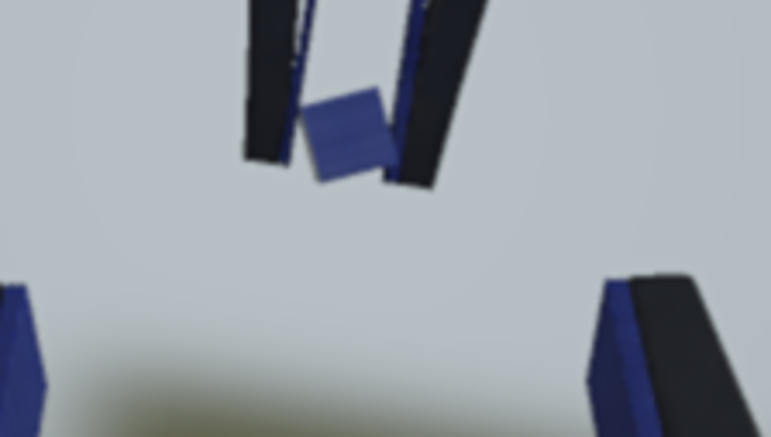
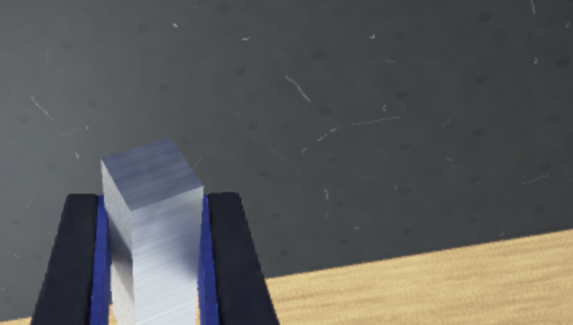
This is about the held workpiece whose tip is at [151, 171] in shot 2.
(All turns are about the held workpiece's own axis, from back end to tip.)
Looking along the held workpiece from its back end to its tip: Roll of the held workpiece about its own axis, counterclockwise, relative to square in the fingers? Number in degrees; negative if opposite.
-24
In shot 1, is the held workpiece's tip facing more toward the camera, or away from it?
Toward
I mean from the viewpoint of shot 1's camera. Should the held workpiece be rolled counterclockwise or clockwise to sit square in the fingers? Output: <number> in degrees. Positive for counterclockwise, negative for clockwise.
-24
